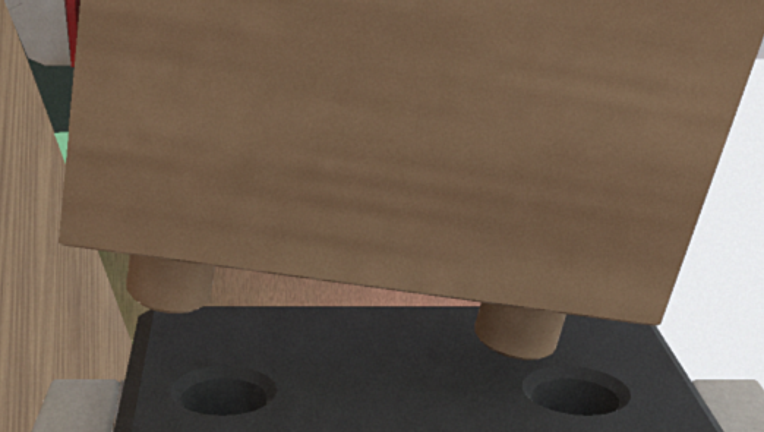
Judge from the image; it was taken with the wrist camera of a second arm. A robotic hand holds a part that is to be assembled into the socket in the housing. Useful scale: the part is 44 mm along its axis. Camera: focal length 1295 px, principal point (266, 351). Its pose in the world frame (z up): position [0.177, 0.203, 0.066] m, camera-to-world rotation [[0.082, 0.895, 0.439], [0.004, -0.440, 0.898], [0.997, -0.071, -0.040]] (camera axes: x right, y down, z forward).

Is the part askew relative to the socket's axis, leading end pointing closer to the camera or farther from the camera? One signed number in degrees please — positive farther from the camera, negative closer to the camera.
3
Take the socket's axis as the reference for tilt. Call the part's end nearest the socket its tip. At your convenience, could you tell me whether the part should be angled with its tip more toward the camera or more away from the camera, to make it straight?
Toward
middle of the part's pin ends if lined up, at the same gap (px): (403, 331)
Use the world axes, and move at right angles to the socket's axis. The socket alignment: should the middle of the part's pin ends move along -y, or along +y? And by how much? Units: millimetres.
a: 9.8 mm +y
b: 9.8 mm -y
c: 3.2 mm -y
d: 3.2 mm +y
c
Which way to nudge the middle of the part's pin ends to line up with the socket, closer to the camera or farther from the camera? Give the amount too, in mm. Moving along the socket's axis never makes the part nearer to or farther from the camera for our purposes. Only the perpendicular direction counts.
closer, 2.6 mm
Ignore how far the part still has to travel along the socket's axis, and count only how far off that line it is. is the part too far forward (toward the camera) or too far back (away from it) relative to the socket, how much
too far back, 2.6 mm
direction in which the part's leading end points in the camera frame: [-0.16, 0.86, 0.49]
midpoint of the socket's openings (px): (400, 389)
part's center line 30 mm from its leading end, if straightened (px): (351, 31)
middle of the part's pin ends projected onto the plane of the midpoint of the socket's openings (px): (341, 376)
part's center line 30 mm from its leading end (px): (403, 40)
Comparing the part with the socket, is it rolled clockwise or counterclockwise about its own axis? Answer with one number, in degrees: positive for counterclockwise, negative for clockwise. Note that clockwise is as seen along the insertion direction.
2
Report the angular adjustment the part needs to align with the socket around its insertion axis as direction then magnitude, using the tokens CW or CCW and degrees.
CW 2
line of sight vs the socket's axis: 62°
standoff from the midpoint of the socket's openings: 6.7 mm
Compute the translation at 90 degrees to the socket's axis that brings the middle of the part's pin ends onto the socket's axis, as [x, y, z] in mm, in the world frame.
[0.5, -3.2, 6.0]
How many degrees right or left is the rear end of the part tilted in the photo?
10° right.
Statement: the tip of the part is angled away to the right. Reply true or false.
false
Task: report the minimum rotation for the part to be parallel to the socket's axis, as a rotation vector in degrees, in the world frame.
[0, -9, -4]
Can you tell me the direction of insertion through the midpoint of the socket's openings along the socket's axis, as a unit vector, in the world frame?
[1.00, 0.00, -0.08]
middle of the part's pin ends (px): (342, 319)
